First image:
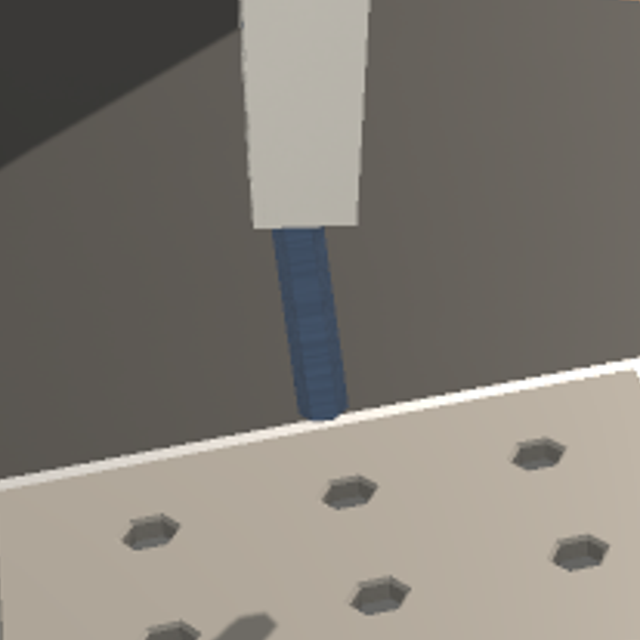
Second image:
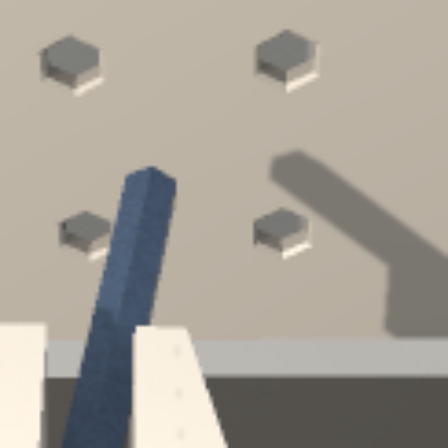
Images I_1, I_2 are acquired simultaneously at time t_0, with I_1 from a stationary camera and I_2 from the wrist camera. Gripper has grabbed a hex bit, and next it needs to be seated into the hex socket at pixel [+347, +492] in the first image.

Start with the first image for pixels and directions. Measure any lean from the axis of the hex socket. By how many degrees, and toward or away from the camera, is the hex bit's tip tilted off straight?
6.3 degrees, toward the camera.
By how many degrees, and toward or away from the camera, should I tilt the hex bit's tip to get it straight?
6.3 degrees, away from the camera.
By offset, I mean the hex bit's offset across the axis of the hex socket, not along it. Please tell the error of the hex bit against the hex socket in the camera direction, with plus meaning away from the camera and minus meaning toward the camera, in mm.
-8.5 mm
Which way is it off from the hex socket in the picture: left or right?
Left
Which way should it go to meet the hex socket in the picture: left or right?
Right
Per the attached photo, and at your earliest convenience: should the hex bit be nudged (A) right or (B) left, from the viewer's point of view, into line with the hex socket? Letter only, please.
A
